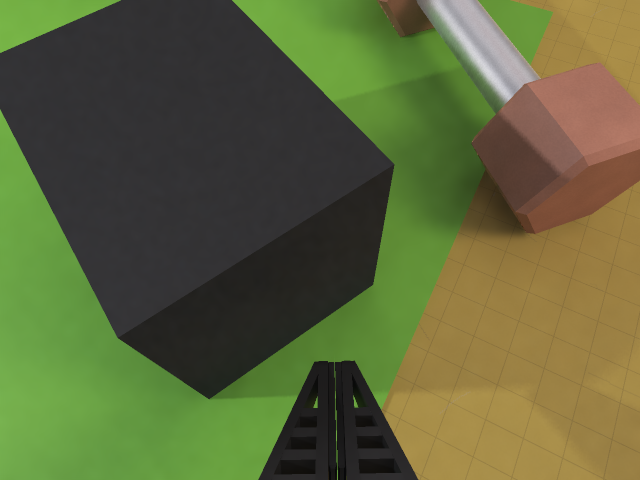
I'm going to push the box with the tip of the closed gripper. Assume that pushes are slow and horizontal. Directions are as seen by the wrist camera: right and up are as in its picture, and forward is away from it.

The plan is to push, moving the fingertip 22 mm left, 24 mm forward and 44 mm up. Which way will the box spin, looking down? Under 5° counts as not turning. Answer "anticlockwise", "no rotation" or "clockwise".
anticlockwise

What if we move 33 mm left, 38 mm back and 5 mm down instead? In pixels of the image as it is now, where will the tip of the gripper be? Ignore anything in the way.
(192, 434)

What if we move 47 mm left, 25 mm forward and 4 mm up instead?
(202, 338)

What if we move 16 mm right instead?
(387, 368)

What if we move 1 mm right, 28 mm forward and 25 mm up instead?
(333, 279)
